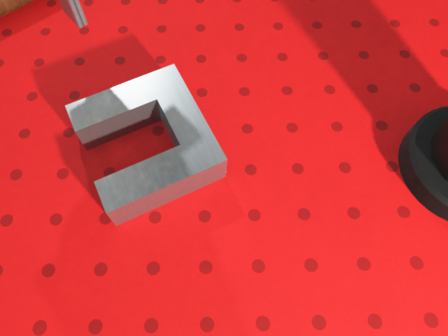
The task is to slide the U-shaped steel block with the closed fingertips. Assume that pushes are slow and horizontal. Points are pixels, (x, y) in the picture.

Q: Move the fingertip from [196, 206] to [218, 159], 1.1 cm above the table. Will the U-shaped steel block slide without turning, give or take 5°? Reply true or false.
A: false

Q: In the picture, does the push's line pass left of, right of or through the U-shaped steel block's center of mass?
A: Right of it

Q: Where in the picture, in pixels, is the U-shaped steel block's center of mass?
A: [153, 138]
